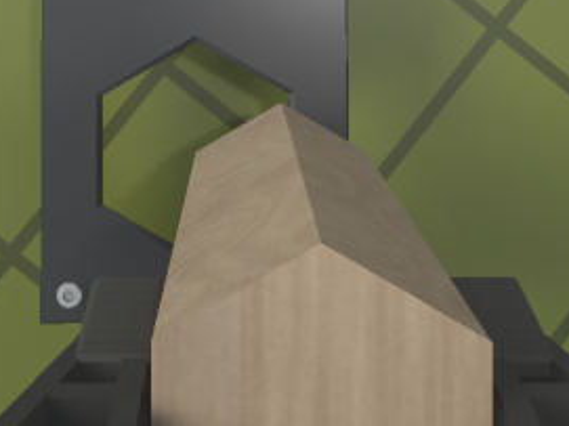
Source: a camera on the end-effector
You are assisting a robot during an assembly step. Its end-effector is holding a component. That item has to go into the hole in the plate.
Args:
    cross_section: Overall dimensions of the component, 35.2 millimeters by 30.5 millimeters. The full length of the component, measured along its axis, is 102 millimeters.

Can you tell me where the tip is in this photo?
(281, 201)

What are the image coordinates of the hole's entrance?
(196, 149)

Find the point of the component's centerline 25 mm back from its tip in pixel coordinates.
(286, 234)

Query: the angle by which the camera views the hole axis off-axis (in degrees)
8 degrees

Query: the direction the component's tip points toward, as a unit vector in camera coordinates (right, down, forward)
[0.00, 0.03, 1.00]

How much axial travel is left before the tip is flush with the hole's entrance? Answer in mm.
Hard to tell when looking along the axis: probably 0 to 13 mm. A side view would help.

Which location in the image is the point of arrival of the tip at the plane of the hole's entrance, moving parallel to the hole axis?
(278, 192)

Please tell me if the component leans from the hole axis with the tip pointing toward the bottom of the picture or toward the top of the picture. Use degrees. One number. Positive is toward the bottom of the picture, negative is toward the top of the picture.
-1

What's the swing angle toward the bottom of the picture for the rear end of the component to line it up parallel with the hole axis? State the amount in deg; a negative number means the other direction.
-1

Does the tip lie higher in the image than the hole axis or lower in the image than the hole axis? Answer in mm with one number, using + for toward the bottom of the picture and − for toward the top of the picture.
8.0

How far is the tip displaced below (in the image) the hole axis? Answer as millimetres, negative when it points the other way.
8.0

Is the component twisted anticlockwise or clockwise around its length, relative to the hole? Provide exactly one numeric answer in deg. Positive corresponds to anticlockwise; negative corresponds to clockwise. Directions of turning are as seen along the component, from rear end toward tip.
0

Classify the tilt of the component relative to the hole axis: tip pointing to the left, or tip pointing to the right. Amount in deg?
Right, 2 degrees

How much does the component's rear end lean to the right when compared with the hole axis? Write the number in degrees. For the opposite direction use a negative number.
-2

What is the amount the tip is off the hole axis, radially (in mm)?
17.3 mm
